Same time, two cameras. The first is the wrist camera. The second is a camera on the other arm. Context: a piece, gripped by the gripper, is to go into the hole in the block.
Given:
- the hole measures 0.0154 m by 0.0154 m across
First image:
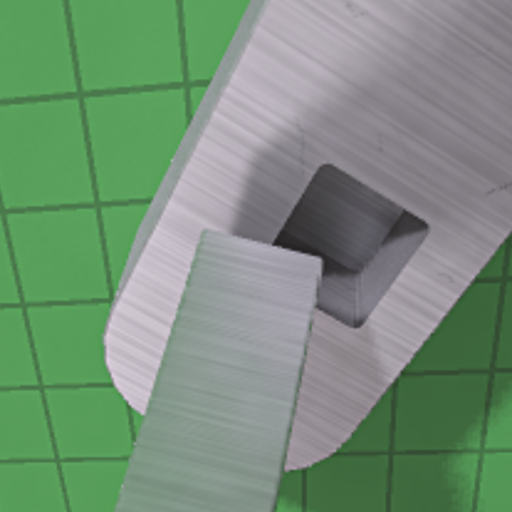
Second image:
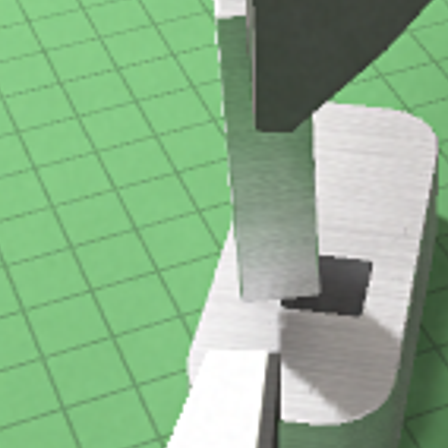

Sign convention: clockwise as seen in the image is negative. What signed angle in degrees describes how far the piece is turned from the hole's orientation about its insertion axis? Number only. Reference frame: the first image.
16.7
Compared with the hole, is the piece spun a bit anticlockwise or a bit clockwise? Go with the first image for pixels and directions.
anticlockwise
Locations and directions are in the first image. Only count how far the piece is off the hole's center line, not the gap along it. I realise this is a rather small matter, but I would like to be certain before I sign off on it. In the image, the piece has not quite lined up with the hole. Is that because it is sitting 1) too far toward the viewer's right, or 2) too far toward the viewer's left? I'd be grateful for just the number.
2
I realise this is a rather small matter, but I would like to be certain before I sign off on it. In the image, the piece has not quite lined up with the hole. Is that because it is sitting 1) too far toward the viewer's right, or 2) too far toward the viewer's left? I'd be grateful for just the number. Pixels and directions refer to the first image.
2
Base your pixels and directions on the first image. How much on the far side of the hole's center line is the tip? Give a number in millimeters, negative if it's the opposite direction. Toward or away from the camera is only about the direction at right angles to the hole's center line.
2.3
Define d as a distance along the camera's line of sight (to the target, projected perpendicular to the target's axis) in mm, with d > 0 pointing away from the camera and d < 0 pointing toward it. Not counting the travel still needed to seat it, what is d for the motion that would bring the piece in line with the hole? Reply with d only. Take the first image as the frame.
-2.3
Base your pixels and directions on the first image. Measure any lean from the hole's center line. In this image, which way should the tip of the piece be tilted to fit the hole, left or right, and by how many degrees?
Left, 3.3 degrees
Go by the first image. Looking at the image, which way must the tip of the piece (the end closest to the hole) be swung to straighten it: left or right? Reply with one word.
left
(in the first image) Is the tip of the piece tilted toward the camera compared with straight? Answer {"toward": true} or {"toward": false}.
{"toward": true}
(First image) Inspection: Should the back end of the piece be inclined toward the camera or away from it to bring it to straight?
The back end should be inclined 7.3° toward the camera.
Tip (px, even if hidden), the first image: (250, 294)
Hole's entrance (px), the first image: (341, 250)
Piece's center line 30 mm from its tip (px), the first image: (206, 468)
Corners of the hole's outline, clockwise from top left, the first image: (323, 159), (433, 226), (357, 332), (254, 273)
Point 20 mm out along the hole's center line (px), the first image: (336, 334)
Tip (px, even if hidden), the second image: (277, 270)
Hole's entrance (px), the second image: (327, 283)
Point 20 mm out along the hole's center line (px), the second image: (327, 201)
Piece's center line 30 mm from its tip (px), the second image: (269, 157)
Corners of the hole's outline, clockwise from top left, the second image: (294, 251), (374, 260), (361, 317), (279, 307)
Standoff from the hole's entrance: 8.0 mm
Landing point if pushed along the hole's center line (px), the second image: (277, 302)
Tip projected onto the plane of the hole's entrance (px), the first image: (255, 263)
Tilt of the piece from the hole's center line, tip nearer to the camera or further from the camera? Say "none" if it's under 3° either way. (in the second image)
Further
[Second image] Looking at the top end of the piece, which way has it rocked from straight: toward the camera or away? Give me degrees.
Toward the camera, 7.9°
